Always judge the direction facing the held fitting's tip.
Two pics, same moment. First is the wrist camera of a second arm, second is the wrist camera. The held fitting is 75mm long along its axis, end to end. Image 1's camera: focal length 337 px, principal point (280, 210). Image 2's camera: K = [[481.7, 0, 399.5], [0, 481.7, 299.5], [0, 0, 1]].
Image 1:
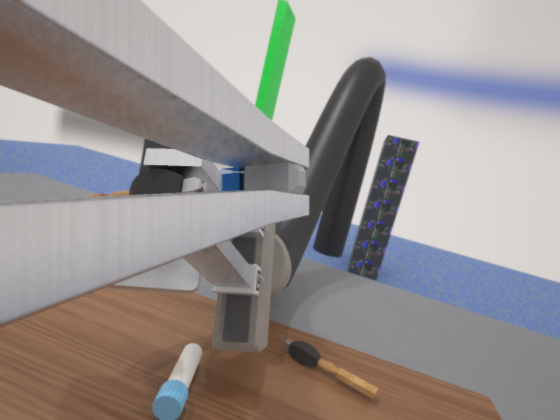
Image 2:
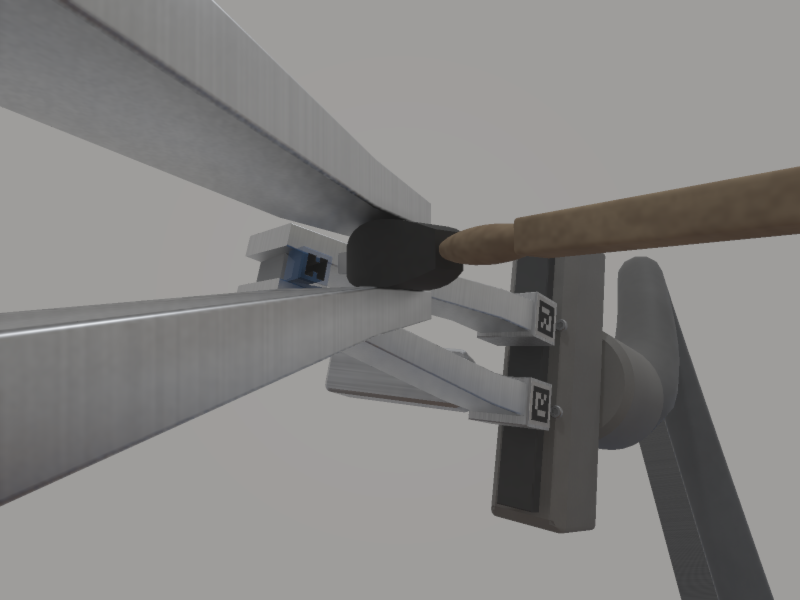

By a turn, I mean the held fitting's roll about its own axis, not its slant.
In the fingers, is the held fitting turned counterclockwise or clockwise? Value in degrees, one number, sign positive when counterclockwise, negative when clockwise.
0
